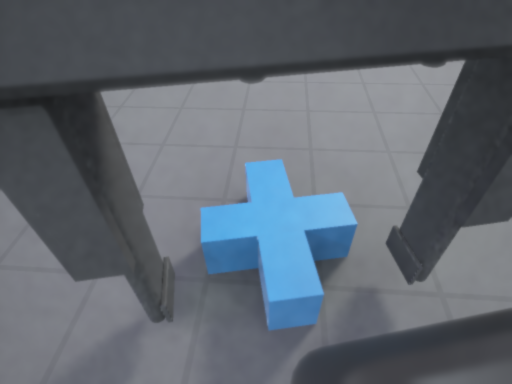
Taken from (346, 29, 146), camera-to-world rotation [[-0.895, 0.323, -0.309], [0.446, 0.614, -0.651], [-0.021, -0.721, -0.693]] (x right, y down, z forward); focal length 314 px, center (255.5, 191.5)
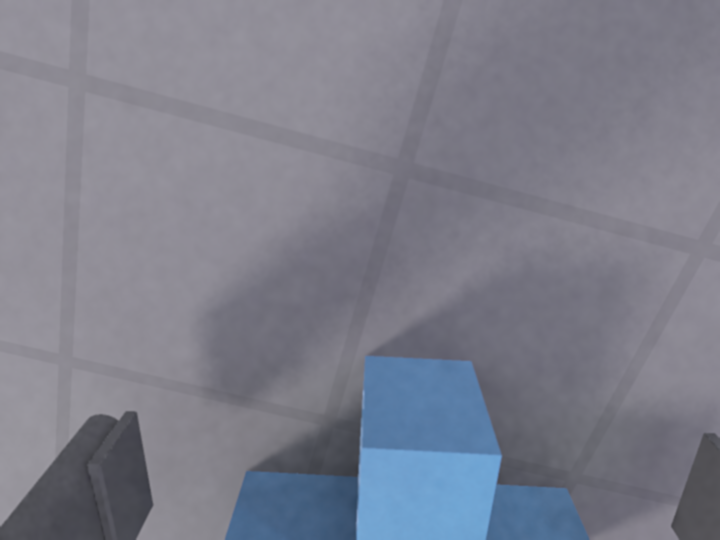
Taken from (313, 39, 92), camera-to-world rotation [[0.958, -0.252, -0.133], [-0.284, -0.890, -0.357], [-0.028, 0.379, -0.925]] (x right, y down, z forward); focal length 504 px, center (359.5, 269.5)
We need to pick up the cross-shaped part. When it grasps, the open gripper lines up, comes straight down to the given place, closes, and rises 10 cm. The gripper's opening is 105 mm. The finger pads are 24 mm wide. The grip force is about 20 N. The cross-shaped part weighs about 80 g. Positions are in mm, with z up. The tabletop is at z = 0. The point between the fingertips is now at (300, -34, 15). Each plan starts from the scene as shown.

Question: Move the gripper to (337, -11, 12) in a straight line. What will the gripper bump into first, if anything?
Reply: Nothing

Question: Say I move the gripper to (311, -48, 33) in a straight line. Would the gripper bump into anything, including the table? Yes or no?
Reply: No

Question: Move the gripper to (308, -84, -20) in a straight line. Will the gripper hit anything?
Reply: Yes

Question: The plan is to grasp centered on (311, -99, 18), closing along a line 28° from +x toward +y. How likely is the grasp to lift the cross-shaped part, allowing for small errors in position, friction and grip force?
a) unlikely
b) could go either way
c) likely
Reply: a

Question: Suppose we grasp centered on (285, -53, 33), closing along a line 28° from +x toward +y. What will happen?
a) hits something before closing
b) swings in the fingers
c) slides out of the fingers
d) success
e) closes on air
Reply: e

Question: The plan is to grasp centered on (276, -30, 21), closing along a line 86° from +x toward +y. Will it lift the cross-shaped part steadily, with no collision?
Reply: No.

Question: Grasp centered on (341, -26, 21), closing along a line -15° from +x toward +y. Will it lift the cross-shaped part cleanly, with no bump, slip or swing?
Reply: No.

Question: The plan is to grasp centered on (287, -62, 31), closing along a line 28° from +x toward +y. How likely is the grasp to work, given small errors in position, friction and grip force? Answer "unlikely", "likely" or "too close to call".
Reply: unlikely

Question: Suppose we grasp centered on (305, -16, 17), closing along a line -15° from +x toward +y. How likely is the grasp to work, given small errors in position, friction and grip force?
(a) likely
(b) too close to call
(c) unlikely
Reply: a

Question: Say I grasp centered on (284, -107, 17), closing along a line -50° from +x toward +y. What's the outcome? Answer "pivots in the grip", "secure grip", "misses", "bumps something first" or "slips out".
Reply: bumps something first

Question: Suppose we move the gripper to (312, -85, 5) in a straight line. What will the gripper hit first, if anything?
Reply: The cross-shaped part

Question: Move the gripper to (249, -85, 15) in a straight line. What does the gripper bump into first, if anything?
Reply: The cross-shaped part
